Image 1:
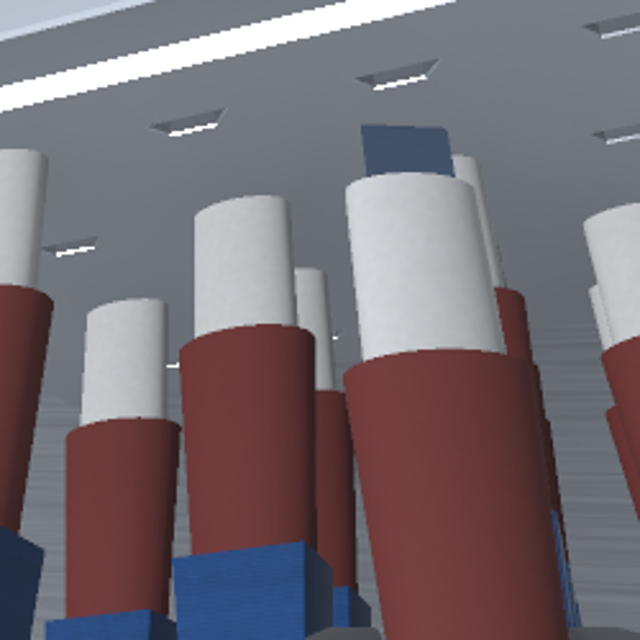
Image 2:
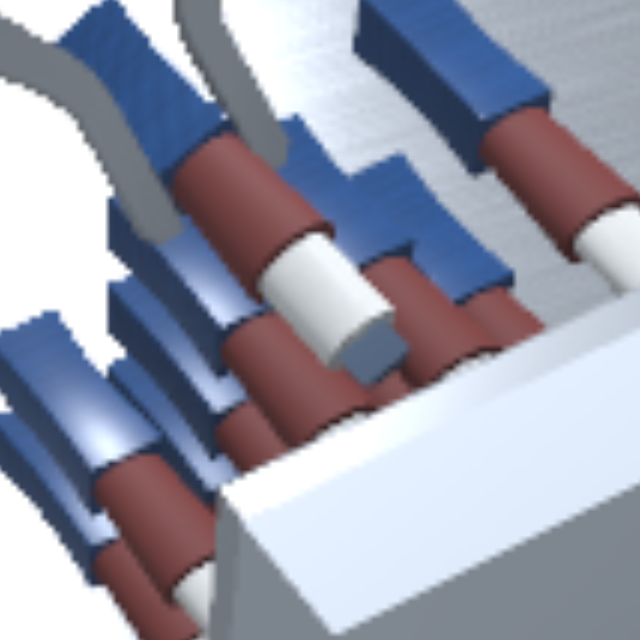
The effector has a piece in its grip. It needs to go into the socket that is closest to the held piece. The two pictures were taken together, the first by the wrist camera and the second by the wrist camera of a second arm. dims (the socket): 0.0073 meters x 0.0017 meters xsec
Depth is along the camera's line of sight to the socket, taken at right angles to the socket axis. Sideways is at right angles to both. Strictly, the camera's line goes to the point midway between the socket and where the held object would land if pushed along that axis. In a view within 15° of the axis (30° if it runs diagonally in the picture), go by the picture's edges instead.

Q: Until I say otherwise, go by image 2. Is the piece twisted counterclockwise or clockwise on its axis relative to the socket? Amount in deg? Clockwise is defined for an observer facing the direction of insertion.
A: clockwise, 25 degrees
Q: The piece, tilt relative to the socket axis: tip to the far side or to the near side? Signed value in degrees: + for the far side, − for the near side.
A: -1
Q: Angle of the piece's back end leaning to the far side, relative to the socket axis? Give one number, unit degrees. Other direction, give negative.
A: 1
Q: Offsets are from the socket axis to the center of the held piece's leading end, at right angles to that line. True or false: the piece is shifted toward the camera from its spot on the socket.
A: True
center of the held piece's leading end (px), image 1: (401, 131)
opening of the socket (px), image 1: (398, 76)
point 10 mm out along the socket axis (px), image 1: (413, 173)
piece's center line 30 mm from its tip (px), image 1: (459, 521)
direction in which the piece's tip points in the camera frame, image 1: [-0.04, -0.83, 0.56]
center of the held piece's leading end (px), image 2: (389, 371)
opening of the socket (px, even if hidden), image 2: (423, 429)
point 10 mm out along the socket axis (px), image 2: (374, 374)
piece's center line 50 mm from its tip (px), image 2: (159, 117)
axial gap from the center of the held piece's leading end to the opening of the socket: 8 mm
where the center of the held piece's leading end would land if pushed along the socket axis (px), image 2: (427, 413)
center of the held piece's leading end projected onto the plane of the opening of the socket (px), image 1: (390, 57)
